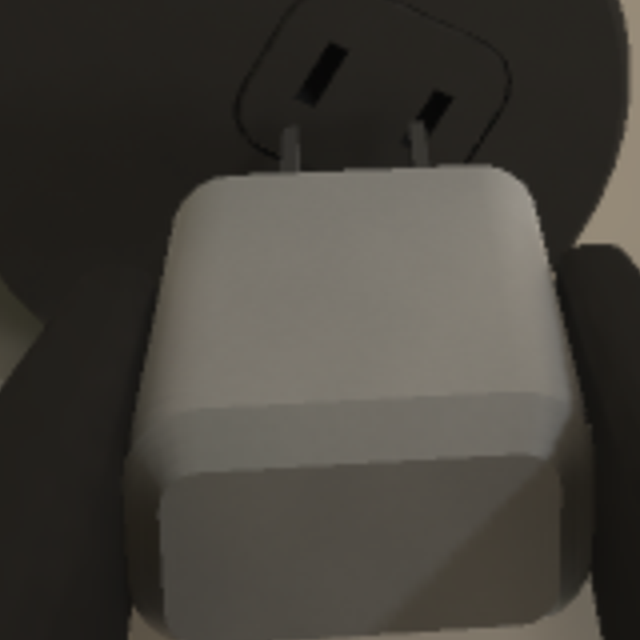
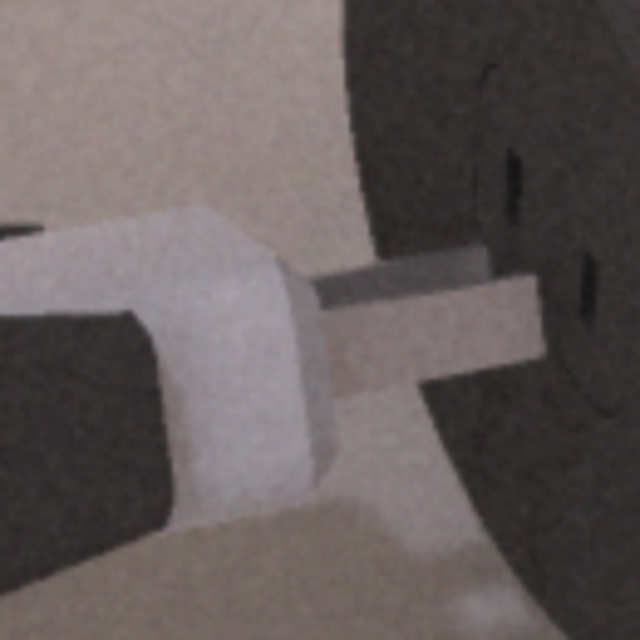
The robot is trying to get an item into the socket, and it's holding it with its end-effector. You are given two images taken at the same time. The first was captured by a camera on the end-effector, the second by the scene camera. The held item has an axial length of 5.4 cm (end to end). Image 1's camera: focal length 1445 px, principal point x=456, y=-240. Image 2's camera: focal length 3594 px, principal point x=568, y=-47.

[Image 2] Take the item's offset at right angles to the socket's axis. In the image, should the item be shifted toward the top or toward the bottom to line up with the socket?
Toward the top
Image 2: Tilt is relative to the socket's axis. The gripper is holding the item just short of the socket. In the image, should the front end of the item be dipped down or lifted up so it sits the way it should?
up
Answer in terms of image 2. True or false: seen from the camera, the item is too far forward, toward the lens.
False
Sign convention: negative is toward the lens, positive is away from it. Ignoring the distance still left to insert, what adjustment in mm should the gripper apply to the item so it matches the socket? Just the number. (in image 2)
-4
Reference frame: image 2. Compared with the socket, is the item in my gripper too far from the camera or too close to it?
It's too far from the camera.
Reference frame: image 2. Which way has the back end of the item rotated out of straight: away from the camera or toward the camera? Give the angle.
Away from the camera, 5°
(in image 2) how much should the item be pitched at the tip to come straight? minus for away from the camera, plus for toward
-5°
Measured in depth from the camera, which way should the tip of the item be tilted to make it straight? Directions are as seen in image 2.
Away from the camera
